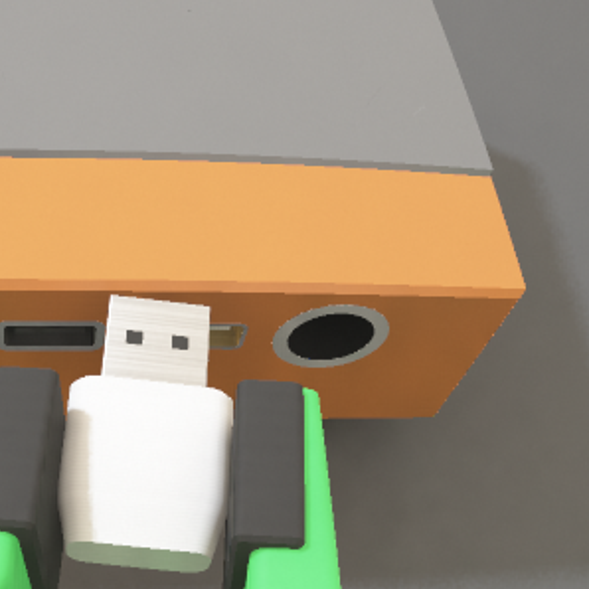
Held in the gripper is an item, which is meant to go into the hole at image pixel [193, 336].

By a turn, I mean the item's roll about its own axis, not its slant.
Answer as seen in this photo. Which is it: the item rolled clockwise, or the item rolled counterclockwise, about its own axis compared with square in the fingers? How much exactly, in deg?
clockwise, 7°
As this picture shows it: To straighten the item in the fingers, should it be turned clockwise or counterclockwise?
counterclockwise
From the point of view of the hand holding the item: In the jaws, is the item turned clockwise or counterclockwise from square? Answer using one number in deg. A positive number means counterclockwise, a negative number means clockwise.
-7
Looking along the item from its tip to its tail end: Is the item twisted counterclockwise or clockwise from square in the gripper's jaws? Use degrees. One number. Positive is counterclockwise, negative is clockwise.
+7
